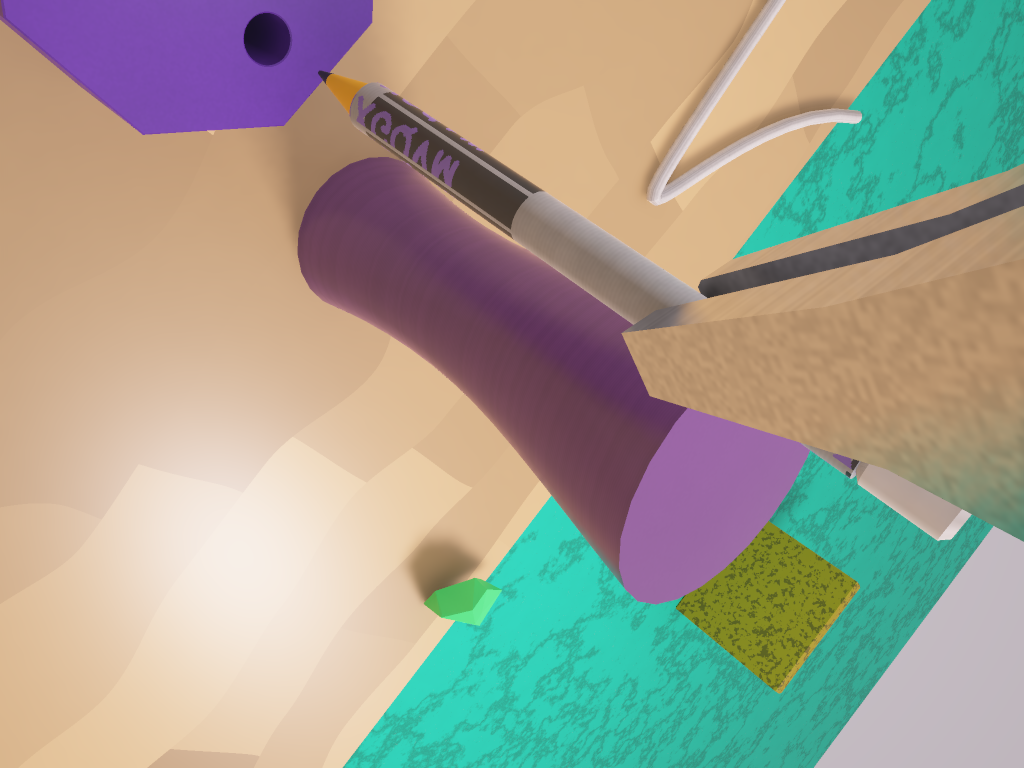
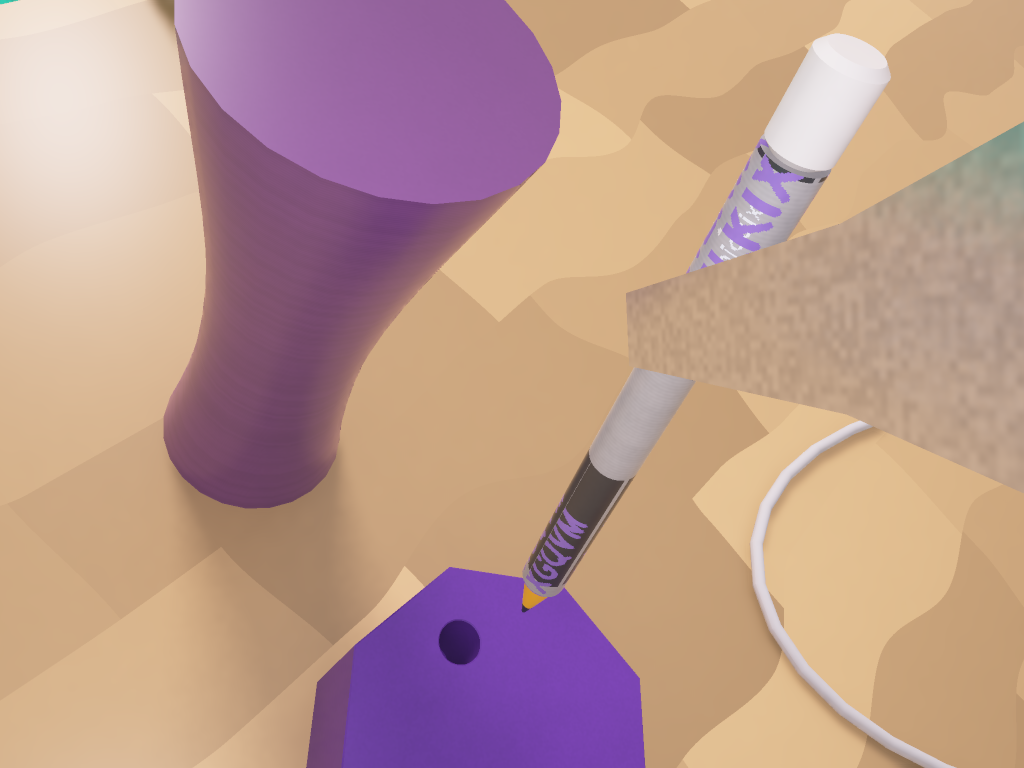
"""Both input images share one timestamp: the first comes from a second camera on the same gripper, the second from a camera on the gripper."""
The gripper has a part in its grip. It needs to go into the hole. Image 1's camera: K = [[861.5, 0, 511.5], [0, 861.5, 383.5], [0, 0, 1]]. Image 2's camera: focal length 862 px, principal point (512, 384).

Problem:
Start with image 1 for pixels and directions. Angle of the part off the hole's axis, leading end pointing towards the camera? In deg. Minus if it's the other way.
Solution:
+11
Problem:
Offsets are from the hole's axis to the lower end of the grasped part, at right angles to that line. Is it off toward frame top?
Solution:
No
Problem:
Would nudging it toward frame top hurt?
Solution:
No
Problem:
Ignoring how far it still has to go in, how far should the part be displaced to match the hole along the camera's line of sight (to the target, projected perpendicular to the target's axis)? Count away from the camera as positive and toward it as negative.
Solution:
+3 mm
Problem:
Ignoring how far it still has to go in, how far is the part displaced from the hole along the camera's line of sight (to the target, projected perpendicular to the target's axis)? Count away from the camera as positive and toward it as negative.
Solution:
-3 mm
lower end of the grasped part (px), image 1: (320, 72)
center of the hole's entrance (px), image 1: (268, 39)
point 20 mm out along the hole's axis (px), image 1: (318, 62)
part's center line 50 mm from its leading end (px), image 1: (521, 210)
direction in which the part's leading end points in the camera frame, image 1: [-0.69, -0.57, 0.45]
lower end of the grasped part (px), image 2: (523, 610)
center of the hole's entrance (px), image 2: (460, 642)
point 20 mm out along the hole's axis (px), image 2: (493, 618)
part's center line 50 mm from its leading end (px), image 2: (609, 465)
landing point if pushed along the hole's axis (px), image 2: (475, 643)
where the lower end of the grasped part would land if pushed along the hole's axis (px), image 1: (250, 39)
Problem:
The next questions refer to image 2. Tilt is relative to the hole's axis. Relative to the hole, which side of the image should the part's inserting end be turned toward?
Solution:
Left
